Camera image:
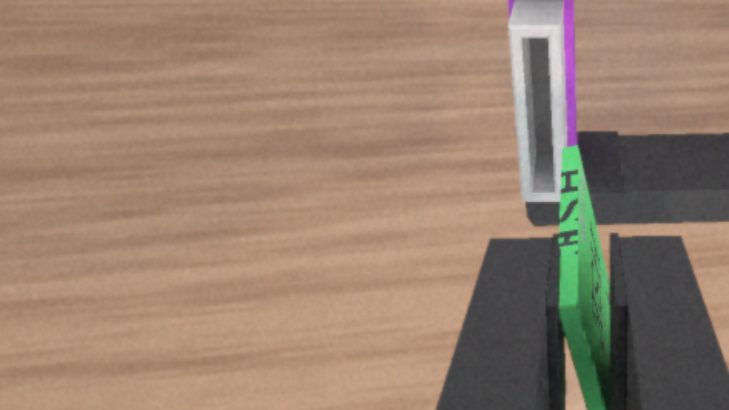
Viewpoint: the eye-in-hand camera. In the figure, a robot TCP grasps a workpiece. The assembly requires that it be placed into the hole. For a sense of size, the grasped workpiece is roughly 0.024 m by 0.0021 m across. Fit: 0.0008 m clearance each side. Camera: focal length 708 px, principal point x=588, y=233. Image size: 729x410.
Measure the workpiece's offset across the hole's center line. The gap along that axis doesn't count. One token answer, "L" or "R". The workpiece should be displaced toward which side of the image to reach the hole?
L

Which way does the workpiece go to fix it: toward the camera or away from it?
Toward the camera, 8.4 mm.

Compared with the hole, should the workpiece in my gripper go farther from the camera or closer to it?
It should go closer to the camera.

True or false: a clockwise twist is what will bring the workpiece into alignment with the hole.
True

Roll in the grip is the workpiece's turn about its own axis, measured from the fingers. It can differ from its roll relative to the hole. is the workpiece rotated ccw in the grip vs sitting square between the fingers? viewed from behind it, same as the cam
yes

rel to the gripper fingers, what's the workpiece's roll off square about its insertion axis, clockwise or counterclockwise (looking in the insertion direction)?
counterclockwise
